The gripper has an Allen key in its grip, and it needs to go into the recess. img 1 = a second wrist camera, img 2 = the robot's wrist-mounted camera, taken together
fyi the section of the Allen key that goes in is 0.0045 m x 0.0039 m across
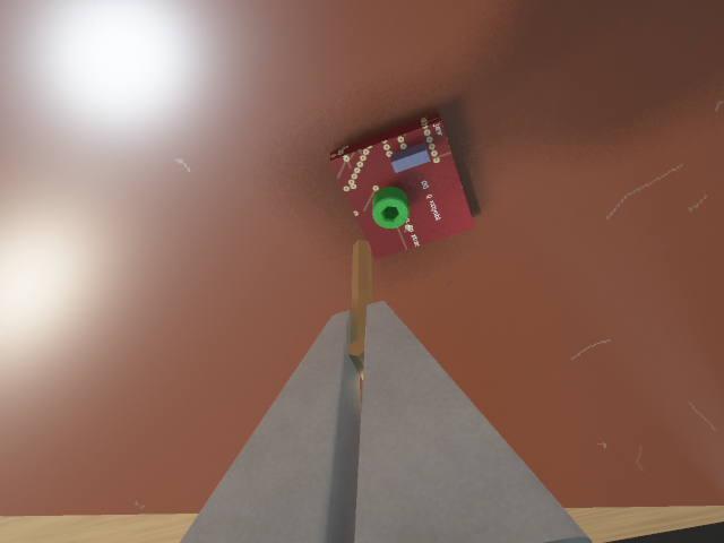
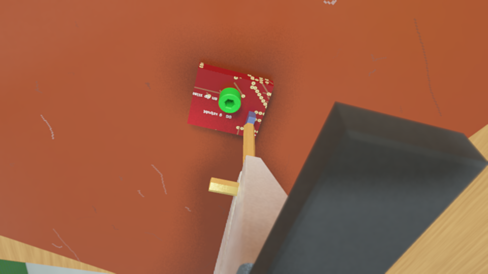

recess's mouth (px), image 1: (391, 213)
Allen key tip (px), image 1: (362, 246)
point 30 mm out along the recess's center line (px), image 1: (396, 279)
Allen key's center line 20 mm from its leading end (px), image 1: (362, 299)
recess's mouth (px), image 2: (229, 104)
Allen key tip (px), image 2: (249, 126)
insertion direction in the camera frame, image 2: [0.00, -0.61, 0.79]
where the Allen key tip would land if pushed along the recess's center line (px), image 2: (249, 97)
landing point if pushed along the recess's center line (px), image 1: (362, 197)
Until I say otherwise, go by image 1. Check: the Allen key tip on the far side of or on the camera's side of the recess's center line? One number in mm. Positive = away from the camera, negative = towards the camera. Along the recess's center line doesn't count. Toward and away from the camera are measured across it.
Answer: -5.7
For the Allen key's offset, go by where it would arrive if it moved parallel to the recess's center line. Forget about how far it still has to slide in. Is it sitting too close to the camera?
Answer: Yes
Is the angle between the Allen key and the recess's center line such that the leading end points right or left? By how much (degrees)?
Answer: 0 degrees
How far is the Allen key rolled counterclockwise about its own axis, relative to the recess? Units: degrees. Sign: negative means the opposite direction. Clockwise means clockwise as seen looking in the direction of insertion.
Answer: 0
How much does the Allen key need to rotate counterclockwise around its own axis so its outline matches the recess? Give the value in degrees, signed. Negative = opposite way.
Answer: 0
